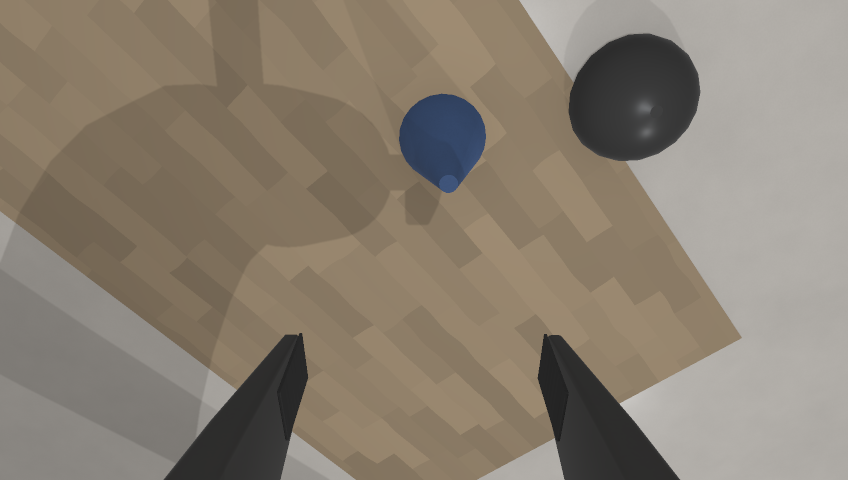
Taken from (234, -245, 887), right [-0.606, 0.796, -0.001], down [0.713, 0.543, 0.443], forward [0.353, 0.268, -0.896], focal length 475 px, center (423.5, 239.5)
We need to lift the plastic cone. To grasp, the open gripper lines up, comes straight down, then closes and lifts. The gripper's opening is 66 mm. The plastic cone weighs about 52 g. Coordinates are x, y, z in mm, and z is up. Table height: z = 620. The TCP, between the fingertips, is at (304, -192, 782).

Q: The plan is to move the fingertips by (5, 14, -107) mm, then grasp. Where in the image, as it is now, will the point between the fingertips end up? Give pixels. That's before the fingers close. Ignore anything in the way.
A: (439, 232)

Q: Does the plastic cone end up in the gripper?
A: No

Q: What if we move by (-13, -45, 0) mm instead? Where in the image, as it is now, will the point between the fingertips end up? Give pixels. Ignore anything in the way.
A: (306, 235)

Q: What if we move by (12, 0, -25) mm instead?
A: (402, 328)

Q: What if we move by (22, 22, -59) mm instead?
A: (433, 320)

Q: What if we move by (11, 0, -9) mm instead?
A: (400, 360)

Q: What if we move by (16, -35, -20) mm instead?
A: (302, 291)

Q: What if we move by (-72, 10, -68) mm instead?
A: (565, 119)

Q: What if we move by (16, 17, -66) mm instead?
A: (432, 297)

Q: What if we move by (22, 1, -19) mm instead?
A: (383, 361)
